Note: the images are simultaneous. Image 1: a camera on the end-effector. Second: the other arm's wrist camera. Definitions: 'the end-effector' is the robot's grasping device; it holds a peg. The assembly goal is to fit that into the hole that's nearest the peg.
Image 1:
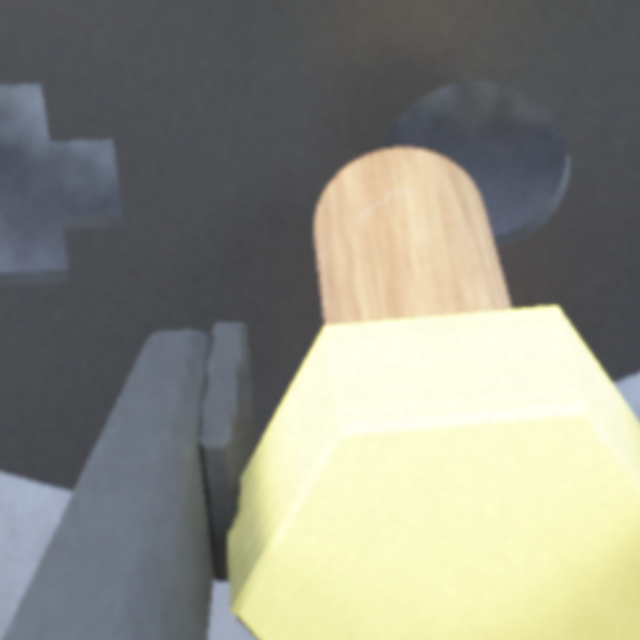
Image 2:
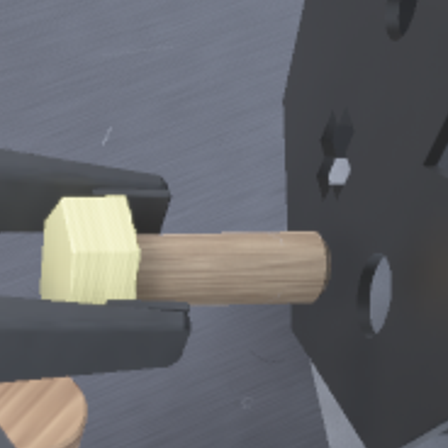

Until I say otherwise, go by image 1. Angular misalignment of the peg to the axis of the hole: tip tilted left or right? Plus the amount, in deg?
Left, 5°

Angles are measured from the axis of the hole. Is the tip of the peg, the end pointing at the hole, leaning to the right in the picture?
No

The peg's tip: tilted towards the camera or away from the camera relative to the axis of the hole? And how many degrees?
0°

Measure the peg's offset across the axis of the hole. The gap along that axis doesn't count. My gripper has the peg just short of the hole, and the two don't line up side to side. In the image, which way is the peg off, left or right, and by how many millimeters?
Left, 7.4 mm

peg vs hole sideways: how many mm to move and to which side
7.4 mm, right

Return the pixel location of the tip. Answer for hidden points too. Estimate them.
(398, 216)

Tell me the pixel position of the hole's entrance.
(475, 168)

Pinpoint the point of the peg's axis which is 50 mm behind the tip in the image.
(457, 528)

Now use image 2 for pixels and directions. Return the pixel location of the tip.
(319, 267)

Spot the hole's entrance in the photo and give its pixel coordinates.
(373, 295)

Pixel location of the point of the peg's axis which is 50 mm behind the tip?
(90, 271)

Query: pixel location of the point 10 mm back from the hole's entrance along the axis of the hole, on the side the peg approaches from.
(325, 293)

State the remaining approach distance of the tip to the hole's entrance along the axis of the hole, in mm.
10.1 mm

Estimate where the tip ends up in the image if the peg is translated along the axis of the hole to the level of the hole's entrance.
(367, 268)

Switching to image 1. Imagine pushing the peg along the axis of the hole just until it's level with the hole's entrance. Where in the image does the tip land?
(398, 167)

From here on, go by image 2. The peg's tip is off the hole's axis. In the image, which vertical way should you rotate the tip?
Down

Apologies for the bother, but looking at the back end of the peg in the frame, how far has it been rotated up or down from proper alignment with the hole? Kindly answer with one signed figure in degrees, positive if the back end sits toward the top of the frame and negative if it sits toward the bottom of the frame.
-3°
